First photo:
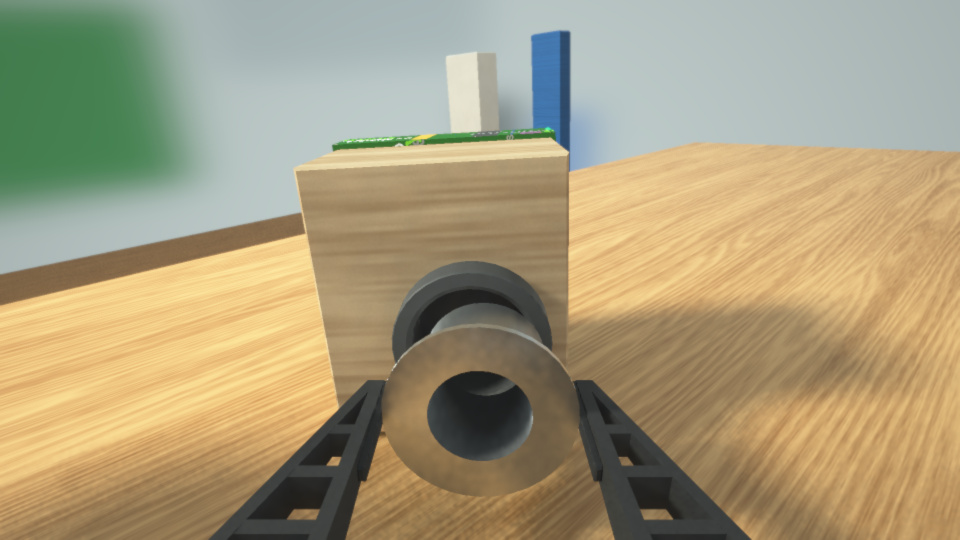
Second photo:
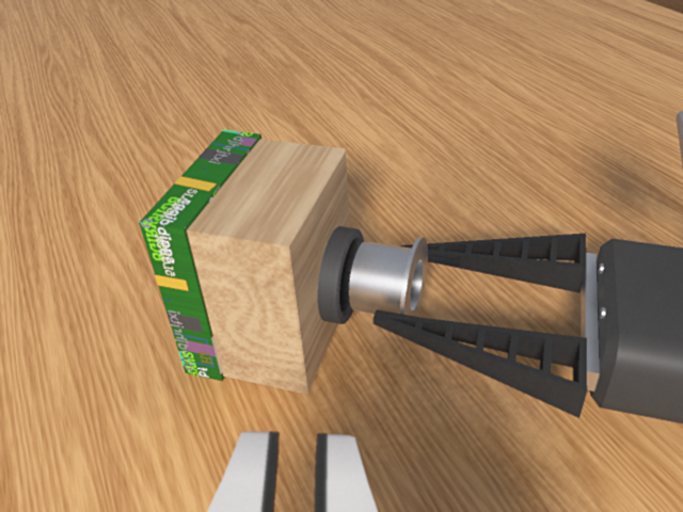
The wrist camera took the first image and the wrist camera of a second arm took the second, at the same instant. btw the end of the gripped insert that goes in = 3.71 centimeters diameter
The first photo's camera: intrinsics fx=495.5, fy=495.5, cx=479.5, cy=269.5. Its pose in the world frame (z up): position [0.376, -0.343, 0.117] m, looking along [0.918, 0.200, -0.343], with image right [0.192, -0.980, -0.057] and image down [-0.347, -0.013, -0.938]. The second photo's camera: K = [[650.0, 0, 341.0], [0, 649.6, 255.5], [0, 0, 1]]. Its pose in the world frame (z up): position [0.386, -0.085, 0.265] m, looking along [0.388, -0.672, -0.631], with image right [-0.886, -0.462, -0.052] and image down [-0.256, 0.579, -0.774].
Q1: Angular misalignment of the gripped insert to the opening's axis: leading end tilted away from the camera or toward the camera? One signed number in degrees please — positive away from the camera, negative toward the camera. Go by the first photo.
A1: 1.2
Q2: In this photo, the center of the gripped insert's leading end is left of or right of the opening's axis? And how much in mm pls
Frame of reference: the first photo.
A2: 4 mm right
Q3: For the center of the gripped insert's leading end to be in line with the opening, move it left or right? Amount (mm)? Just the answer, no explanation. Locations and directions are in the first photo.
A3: 4 mm left
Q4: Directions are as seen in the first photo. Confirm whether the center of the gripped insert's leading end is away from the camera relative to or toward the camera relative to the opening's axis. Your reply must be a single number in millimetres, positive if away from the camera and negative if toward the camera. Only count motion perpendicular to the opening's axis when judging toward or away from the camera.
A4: 2
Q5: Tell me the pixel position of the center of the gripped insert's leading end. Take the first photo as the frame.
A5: [484, 358]
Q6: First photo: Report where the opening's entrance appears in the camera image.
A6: [471, 347]
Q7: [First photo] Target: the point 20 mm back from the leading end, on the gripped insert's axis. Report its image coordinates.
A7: [481, 394]
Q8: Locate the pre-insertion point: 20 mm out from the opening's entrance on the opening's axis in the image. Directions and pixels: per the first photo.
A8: [469, 382]
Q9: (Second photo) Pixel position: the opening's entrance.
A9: [351, 276]
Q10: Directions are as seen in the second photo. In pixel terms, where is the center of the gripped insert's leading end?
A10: [360, 275]
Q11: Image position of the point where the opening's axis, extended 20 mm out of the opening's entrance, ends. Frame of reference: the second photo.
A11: [388, 282]
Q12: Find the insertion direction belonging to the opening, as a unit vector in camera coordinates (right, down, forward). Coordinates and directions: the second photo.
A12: [-0.95, -0.15, 0.26]
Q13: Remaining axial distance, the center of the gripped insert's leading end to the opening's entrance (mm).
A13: 4 mm
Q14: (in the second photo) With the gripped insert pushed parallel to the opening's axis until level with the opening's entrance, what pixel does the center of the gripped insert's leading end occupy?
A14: [353, 274]
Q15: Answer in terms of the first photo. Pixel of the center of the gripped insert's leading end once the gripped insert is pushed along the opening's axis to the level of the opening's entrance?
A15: [484, 352]
